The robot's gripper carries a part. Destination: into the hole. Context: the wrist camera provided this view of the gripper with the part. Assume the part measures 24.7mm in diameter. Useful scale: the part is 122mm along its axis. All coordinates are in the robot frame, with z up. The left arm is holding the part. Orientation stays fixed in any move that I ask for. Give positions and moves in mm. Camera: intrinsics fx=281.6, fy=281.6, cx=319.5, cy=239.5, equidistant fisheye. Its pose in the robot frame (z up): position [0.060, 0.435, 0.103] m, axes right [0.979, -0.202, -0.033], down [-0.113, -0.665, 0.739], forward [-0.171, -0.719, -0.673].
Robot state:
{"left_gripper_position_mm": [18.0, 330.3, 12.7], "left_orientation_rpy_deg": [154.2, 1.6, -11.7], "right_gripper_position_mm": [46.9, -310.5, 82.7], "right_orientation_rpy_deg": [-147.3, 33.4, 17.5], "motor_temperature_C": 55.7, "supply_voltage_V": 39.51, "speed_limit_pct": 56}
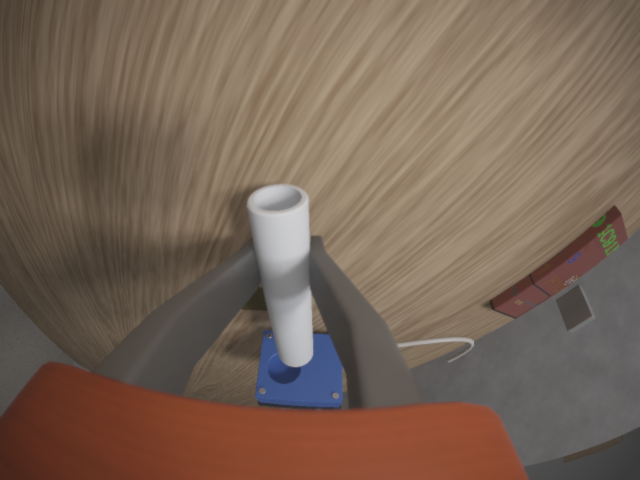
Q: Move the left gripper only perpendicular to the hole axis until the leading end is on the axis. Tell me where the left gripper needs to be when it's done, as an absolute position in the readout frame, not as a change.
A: [7.8, 332.9, 15.5]
